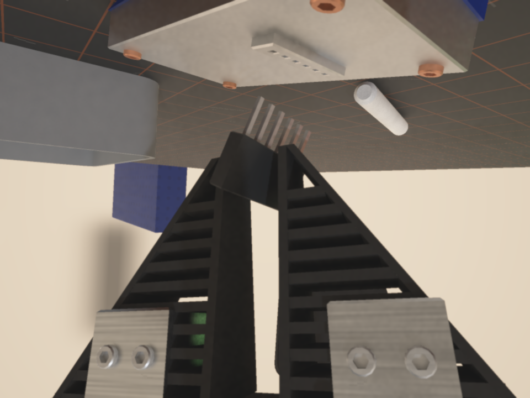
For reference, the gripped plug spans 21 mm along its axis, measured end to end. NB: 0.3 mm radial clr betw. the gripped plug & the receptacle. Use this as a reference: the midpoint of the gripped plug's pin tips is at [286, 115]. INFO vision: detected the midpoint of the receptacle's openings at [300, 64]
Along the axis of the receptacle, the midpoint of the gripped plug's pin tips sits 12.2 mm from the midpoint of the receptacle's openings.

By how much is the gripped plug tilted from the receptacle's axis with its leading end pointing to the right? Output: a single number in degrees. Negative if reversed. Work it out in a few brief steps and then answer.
Leading end at [286, 115]
20 mm back along its center line: [252, 196]
If it were straight, that would be at [272, 201]
The difference has a component of 20.5 px to the left
At about 4.32 px/mm, that's 20.5 / 4.32 = 4.7 mm
Its back end leans asin(4.7 / 20) = 14° that way, so its leading end points to the right
So: 14
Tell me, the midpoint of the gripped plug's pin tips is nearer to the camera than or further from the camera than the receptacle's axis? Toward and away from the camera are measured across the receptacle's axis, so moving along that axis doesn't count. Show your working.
Leading end at [286, 115], receptacle at [300, 64]
Gap along the axis ≈ 12.2 mm
Pushed straight in, it lands at [295, 60]
Its miss has a component of 3.4 px nearer to the camera
Scale that way ≈ 1.22 px/mm
Offset = 3.4 / 1.22 = 2.8 mm
So: Nearer
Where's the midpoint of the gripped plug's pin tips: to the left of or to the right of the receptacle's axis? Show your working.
Leading end at [286, 115], receptacle at [300, 64]
Gap along the axis ≈ 12.2 mm
Pushed straight in, it lands at [295, 60]
Its miss has a component of 5.6 px to the left
Scale that way ≈ 4.41 px/mm
Offset = 5.6 / 4.41 = 1.3 mm
So: Left
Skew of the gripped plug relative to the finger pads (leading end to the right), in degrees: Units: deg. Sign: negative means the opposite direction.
29
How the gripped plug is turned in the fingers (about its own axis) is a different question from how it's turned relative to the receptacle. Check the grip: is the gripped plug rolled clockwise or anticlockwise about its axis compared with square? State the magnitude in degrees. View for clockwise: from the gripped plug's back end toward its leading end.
24° anticlockwise
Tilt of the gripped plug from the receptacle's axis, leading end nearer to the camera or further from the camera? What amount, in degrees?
7° further
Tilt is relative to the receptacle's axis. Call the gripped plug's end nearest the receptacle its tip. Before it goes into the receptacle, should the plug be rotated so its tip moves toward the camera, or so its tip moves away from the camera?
It should be rotated so its tip moves toward the camera.
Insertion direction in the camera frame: [0.15, -0.98, -0.12]
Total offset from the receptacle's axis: 3.0 mm
